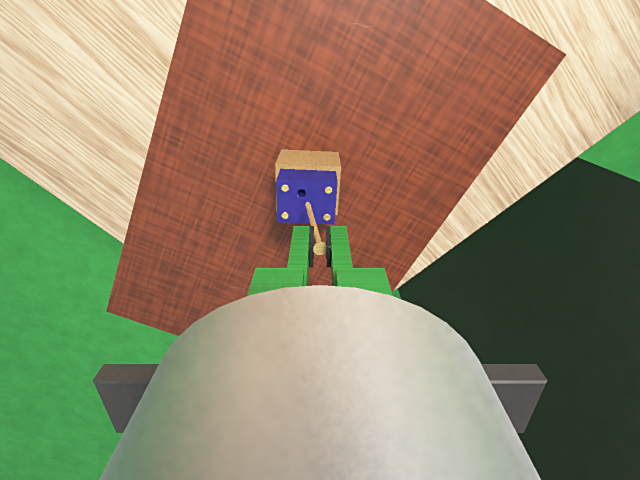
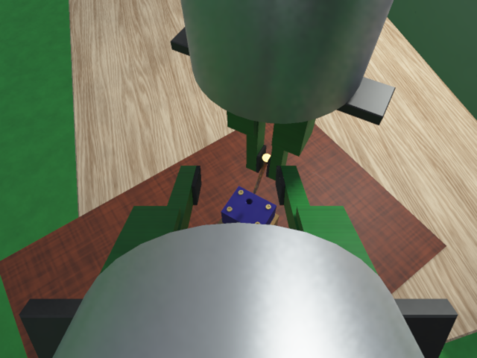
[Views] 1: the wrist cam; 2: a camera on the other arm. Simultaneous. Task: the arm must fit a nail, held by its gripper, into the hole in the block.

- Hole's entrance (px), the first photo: (301, 193)
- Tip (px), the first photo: (307, 201)
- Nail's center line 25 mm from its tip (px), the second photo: (258, 180)
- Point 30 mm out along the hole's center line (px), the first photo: (299, 212)
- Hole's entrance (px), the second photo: (249, 201)
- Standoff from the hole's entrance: 16 mm
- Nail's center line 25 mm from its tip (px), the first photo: (311, 218)

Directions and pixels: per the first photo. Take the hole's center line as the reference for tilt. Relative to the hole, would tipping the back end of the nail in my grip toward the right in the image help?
No

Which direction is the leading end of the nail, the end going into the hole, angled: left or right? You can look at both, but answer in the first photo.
left

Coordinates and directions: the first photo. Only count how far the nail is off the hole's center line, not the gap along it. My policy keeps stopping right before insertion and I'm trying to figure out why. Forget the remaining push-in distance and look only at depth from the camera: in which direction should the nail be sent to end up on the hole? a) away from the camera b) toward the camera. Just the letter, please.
a

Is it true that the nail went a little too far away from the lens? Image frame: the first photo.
No
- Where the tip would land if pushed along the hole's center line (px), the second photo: (253, 202)
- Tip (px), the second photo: (254, 194)
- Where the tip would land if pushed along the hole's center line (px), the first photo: (307, 192)
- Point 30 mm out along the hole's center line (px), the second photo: (249, 184)

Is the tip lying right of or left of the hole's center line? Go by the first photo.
Right

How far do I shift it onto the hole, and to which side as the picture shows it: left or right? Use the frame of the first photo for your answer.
4 mm to the left

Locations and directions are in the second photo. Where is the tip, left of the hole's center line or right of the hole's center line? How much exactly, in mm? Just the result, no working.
4 mm right

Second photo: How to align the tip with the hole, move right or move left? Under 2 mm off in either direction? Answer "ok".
Left
